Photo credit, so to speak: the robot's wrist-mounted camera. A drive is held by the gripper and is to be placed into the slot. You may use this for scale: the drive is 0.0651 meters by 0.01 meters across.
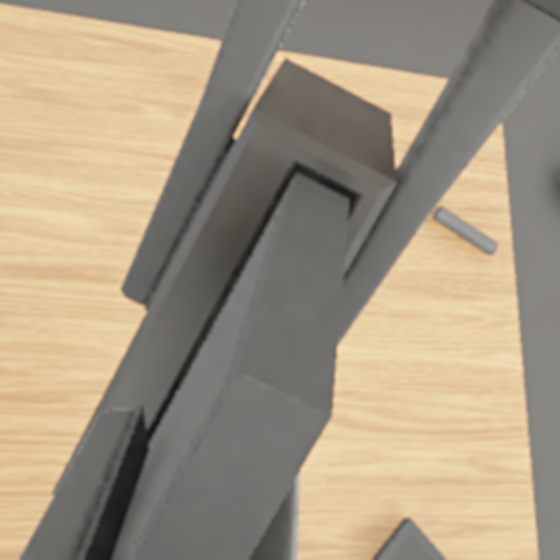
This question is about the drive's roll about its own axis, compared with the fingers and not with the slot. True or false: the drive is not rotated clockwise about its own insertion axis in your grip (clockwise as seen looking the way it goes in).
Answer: False
